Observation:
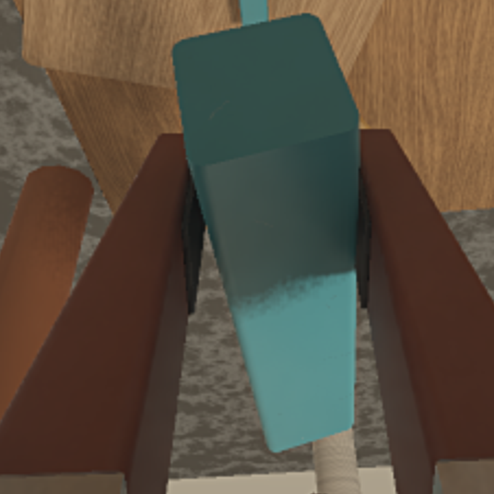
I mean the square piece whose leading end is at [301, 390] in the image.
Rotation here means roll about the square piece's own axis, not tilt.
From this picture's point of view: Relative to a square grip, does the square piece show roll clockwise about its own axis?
no

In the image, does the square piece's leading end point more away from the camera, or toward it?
away

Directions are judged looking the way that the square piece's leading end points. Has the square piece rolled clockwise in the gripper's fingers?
no

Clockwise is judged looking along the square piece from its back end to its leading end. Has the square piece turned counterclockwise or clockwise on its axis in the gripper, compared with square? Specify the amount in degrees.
counterclockwise, 12.1 deg

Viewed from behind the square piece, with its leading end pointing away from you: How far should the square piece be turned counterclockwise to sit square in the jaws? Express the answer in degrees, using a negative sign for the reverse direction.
-12.1
